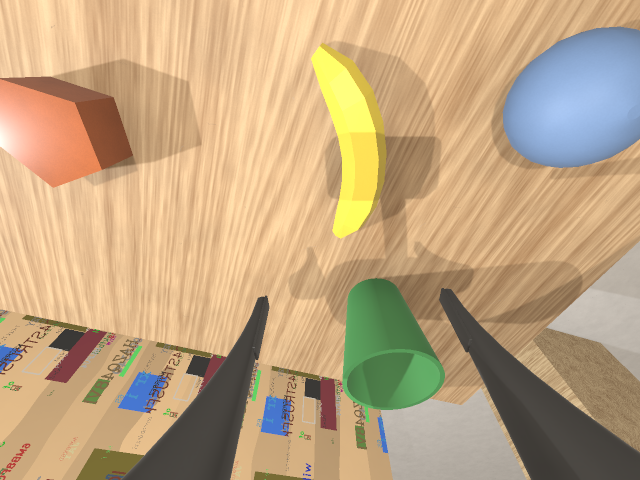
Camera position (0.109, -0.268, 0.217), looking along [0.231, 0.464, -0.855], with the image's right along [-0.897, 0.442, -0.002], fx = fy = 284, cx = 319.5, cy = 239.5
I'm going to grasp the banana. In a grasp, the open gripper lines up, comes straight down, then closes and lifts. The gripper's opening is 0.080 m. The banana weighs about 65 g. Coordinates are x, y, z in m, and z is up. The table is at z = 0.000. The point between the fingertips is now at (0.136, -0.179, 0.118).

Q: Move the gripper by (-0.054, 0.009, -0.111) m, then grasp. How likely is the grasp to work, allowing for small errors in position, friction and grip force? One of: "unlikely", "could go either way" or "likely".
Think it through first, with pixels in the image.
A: Open fingertips: (355, 185) and (459, 179)
Their height above the table: 0.006 m
Way in: a finger hits the banana at (358, 190).
Answer: unlikely
